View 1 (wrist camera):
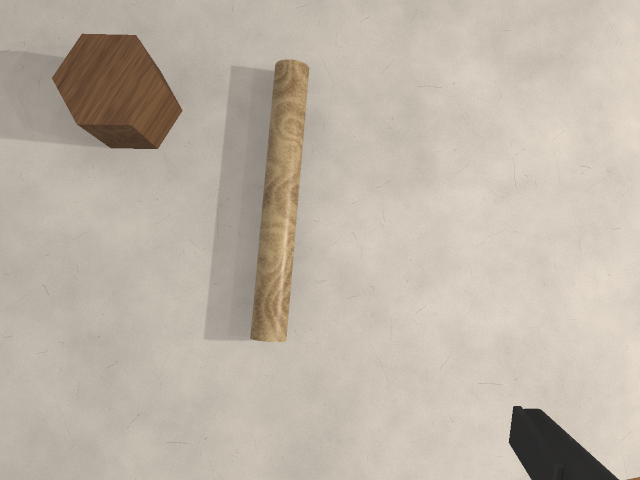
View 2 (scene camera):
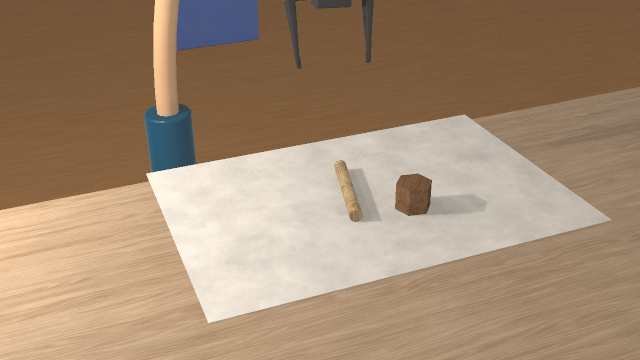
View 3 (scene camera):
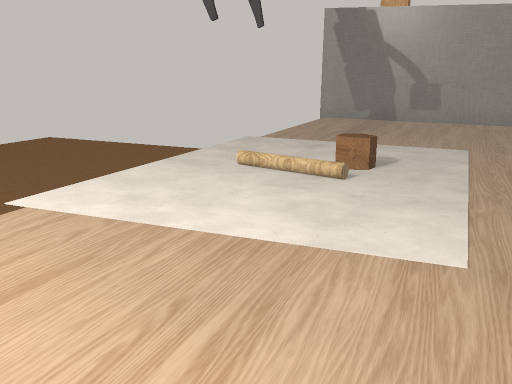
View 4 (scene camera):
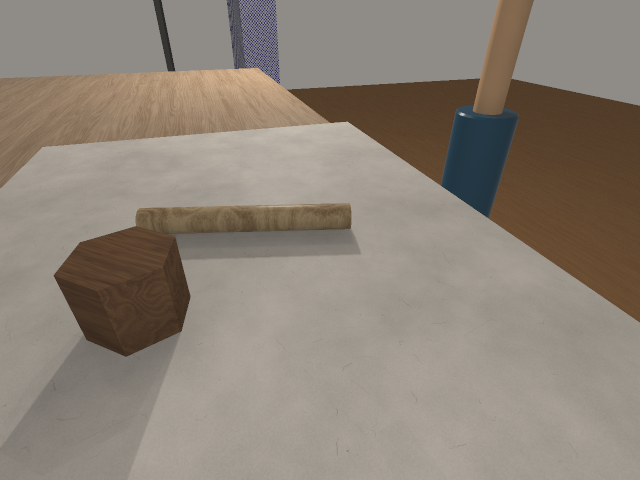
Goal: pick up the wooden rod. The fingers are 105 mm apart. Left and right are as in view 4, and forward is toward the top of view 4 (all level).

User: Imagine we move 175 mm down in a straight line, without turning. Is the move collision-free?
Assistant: Yes.
